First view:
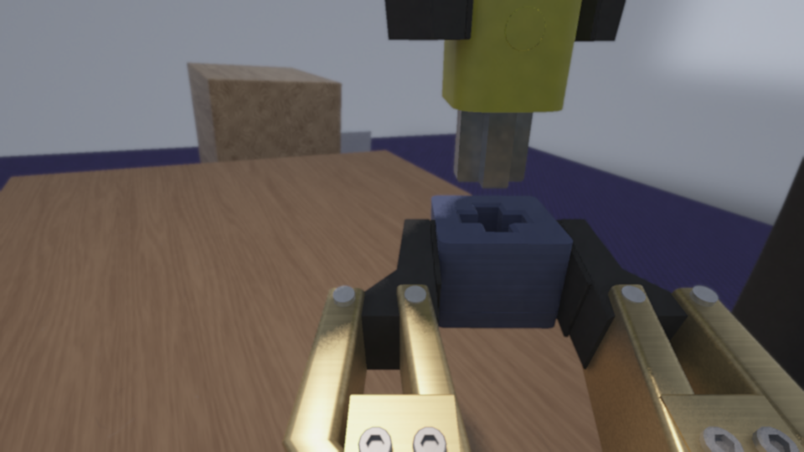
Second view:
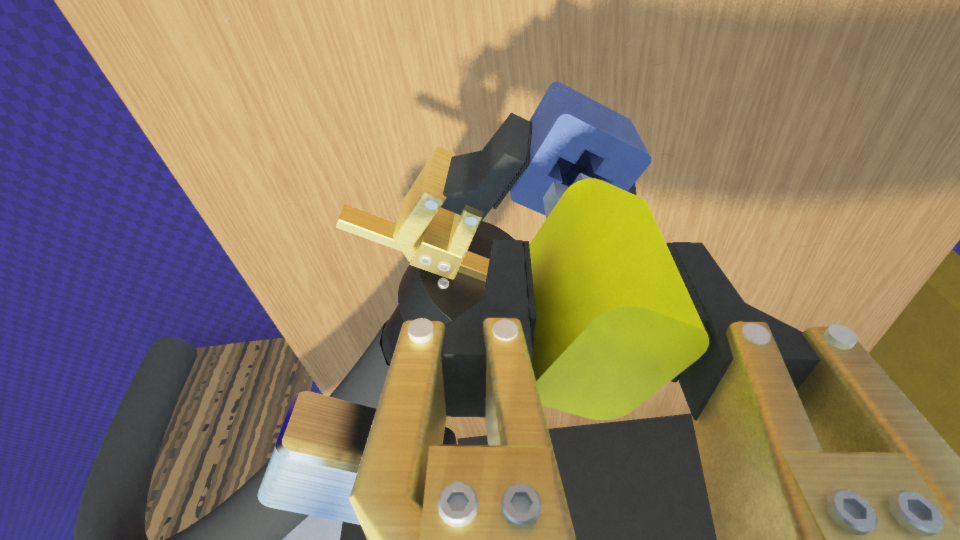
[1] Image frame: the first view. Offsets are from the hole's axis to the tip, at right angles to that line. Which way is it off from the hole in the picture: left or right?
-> Left
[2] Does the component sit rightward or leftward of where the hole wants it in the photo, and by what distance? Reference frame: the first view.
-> Leftward, 2.6 mm
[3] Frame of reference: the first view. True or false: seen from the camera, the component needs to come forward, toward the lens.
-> False
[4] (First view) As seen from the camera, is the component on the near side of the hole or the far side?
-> near
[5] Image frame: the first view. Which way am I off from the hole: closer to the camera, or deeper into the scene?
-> Closer to the camera.
